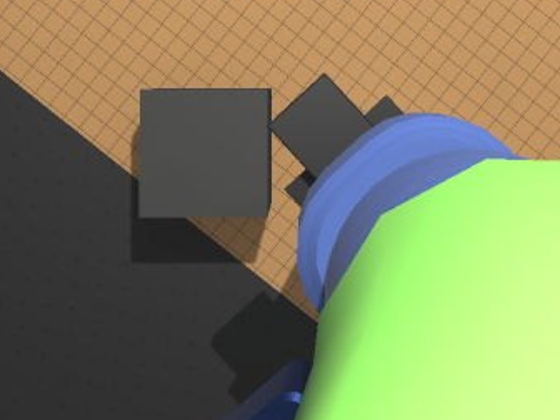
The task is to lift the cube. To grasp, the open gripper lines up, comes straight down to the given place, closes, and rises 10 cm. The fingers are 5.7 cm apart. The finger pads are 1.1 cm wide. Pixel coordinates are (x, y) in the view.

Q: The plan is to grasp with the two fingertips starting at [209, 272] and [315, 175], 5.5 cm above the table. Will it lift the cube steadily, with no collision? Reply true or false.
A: false
